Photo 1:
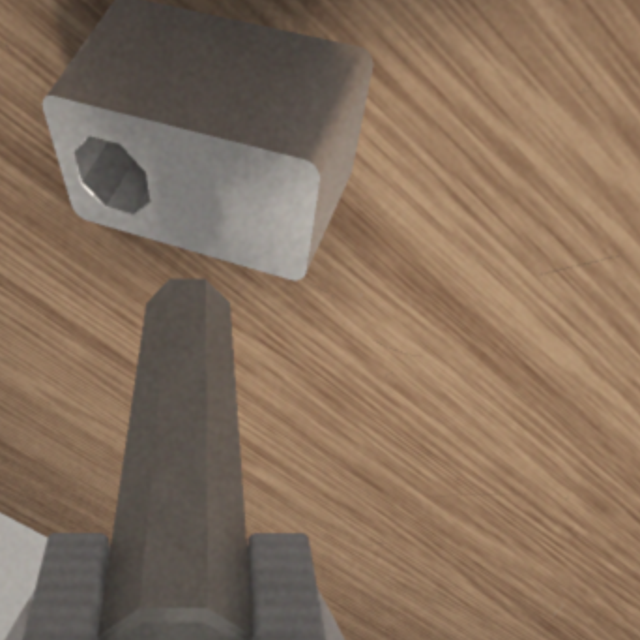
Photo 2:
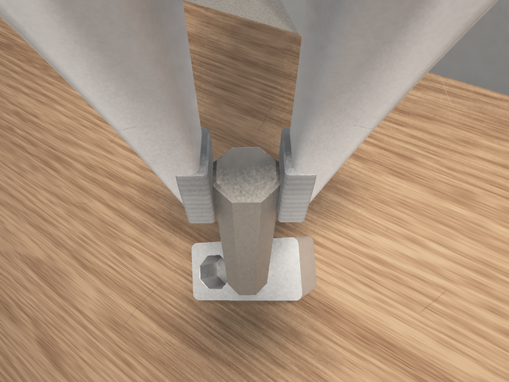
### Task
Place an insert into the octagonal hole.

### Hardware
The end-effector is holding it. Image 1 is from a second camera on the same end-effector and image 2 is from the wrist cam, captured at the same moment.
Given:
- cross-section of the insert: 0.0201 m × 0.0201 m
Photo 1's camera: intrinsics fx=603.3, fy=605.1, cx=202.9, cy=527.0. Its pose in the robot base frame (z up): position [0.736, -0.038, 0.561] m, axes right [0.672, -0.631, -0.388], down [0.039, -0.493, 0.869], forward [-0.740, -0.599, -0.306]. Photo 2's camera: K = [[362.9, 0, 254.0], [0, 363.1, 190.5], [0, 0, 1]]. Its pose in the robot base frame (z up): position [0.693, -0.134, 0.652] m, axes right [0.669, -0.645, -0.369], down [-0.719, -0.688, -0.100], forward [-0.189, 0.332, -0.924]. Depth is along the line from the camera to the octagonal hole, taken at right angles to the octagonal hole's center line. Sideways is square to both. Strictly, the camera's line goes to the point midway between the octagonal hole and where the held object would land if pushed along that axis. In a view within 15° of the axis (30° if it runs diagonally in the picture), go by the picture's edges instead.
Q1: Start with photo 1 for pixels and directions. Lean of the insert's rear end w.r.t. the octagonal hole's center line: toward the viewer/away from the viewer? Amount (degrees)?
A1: 33° toward
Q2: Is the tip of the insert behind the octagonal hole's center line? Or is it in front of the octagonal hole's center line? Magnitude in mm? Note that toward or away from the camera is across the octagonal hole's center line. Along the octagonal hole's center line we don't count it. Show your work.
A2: Photo 1: tip at (188, 317), octagonal hole at (112, 178)
Photo 2: tip at (247, 276), octagonal hole at (214, 272)
Let g be the gap along the axis, d the offset away from photo 1's camera, and s the offset to the right in photo 1
s ≈ 33.6 mm
In photo 1 it looks 12.9 mm out along the axis: 0.77 g + 0.64 d - 0.07 s = 12.9
In photo 2 it looks 6.0 mm across the axis (down is positive): 0.78 d + 0.63 s = 6.0
Solving: g = 36.0 mm, d = -19.4 mm
So: 19.4 mm in front
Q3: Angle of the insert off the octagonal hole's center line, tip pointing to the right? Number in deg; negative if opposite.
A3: -7
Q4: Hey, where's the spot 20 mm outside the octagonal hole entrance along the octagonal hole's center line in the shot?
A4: (79, 230)
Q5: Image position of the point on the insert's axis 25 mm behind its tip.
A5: (186, 371)
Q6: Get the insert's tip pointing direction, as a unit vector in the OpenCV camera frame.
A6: [0.00, -0.71, 0.70]
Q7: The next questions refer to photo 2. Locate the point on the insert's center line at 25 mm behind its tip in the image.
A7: (247, 259)
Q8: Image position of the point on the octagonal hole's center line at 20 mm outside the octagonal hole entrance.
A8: (198, 275)
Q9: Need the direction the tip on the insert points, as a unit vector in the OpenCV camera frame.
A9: [-0.01, 0.52, 0.85]
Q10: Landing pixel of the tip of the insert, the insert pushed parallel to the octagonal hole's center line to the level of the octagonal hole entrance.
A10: (270, 269)
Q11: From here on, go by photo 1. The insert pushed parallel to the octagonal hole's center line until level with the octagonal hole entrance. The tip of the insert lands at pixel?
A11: (242, 212)
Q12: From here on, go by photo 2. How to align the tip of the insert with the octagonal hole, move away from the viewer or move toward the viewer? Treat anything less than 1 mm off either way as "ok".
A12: away
